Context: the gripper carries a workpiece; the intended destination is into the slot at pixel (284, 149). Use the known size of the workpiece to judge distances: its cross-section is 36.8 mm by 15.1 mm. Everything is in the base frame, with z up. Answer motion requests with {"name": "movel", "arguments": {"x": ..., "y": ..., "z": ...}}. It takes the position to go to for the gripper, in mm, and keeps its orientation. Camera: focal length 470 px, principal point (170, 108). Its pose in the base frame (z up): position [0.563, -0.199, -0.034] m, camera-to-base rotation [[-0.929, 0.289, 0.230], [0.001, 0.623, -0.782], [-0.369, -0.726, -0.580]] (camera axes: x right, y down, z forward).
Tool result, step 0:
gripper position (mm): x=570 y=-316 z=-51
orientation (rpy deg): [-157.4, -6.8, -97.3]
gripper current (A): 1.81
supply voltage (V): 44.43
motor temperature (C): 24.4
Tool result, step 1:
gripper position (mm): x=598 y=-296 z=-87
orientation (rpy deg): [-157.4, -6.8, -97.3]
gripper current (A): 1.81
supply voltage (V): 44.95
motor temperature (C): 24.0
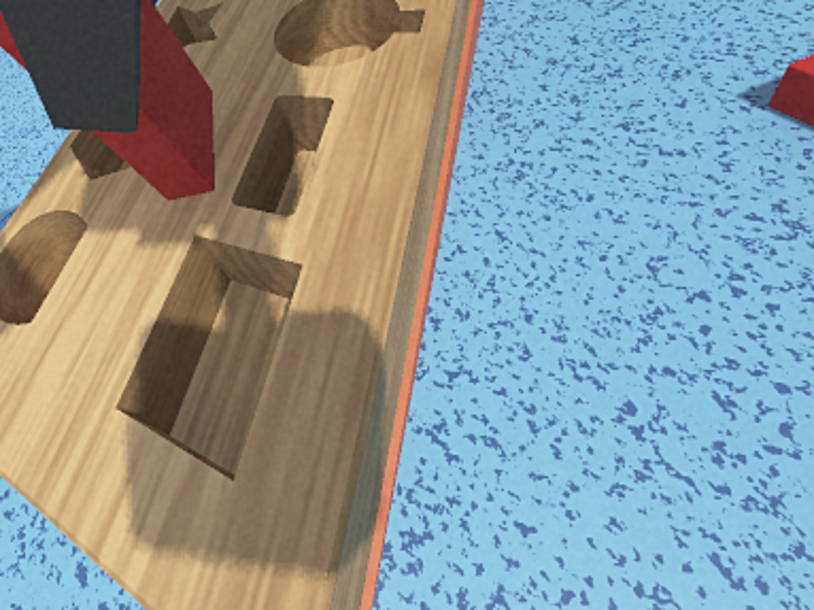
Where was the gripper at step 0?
x=570 y=-316 z=-51
